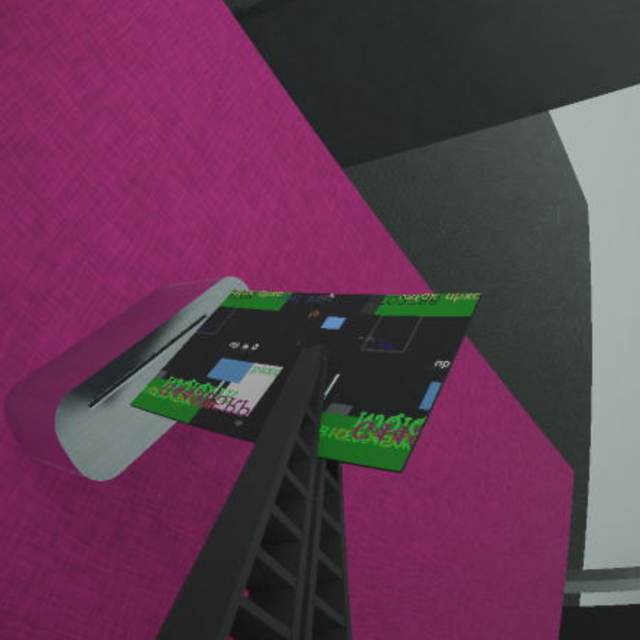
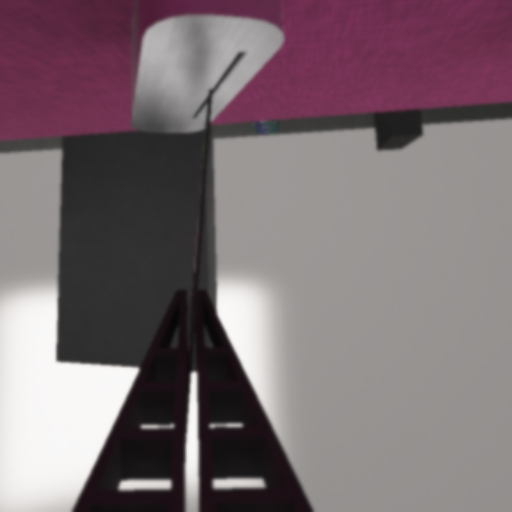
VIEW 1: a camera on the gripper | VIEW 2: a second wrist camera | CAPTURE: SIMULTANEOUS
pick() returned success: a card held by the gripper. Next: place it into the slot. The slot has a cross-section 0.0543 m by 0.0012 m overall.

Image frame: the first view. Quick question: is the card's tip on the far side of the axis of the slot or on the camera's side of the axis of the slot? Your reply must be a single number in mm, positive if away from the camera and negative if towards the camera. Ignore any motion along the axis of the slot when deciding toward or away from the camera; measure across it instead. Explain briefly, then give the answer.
The first view: leading end at (185, 344), slot at (152, 358)
The second view: leading end at (206, 125), slot at (213, 92)
Let g be the gap along the axis, d the offset away from the first view's camera, and s the offset downward in the first view
s ≈ -4.2 mm
In the first view it looks 10.2 mm out along the axis: 0.6 g + 0.8 d + 0.02 s = 10.2
In the second view it looks 9.5 mm out along the axis: 0.95 g + 0.22 d - 0.22 s = 9.5
Solving: g = 7.3 mm, d = 7.4 mm
=> 7.4
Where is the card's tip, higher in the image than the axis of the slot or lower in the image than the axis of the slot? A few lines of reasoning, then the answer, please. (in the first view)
Leading end at (185, 344), slot at (152, 358)
Gap along the axis ≈ 7.3 mm
Pushed straight in, it lands at (170, 344)
Its miss has a component of 13.5 px up in the image
Scale that way ≈ 3.21 px/mm
Offset = 13.5 / 3.21 = 4.2 mm
=> higher
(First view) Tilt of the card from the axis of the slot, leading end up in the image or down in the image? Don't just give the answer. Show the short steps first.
Leading end at (185, 344)
50 mm back along its center line: (315, 362)
If it were straight, that would be at (314, 338)
The difference has a component of 25.0 px down in the image
At about 3.92 px/mm, that's 25.0 / 3.92 = 6.4 mm
Its rear end leans asin(6.4 / 50) = 7° that way, so its leading end points up in the image
=> up
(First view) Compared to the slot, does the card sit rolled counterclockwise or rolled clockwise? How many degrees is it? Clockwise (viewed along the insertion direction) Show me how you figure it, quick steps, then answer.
Across its leading end, its midline runs from (133, 401) to (231, 293)
Matched to the slot, that would run from (125, 389) to (237, 305)
So it's rolled about 10° counterclockwise
=> counterclockwise, 10°
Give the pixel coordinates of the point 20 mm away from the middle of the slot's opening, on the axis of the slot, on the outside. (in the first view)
(194, 358)
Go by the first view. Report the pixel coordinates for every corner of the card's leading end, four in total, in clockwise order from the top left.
(231, 292), (232, 294), (134, 402), (132, 400)
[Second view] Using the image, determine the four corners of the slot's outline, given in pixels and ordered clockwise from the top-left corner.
(238, 54), (244, 54), (196, 117), (193, 117)
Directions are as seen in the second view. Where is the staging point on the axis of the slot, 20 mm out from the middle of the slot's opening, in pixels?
(214, 163)
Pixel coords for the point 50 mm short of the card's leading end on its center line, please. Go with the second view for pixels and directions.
(193, 302)
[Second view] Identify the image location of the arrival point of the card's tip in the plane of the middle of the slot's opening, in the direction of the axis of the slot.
(205, 101)
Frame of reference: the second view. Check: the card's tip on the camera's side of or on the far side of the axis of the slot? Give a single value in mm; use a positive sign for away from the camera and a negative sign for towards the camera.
8.2
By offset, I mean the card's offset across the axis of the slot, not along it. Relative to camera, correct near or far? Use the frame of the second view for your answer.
Near
